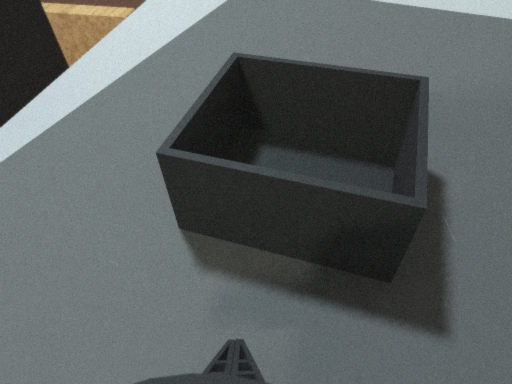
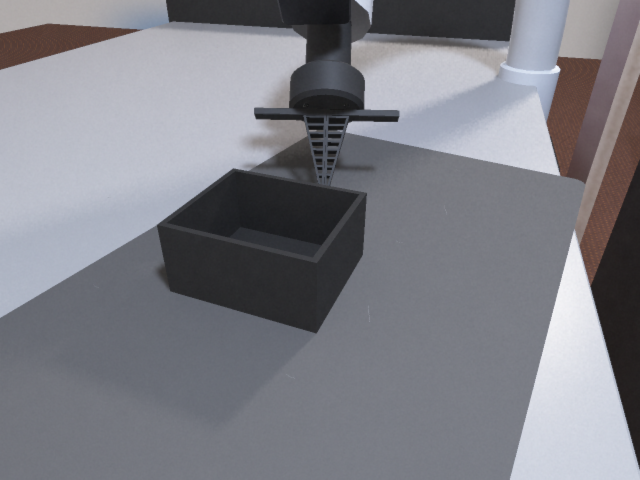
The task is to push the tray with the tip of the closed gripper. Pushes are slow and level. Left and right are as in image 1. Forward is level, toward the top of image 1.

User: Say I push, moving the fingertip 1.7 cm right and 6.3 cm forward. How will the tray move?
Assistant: It slides along with almost no turn.

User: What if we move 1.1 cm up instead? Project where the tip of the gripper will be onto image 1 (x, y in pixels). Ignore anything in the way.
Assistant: (233, 336)

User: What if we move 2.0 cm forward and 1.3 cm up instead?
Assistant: (235, 277)

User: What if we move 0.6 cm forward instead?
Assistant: (236, 330)
